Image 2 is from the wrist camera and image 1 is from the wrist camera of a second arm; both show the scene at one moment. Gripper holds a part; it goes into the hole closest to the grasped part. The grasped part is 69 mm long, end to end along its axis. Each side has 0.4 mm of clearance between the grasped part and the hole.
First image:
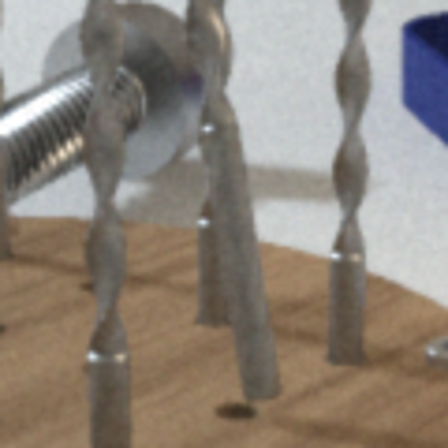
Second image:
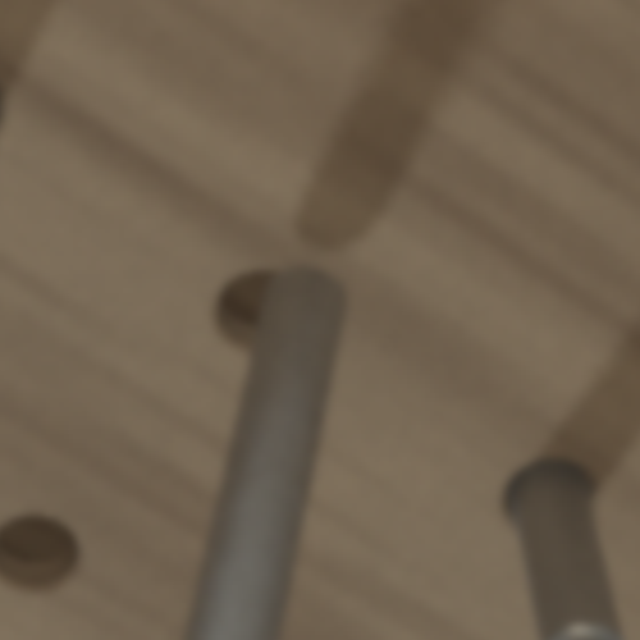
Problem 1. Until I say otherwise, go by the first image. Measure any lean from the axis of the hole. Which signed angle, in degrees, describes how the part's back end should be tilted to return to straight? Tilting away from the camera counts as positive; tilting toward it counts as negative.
-12.0°

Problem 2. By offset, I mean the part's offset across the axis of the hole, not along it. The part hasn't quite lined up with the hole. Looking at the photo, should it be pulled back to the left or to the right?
It should be pulled back to the left.

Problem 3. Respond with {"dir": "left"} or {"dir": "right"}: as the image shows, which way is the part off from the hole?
{"dir": "right"}

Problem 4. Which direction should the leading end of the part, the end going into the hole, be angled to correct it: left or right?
left

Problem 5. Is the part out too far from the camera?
No

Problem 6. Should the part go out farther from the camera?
Yes
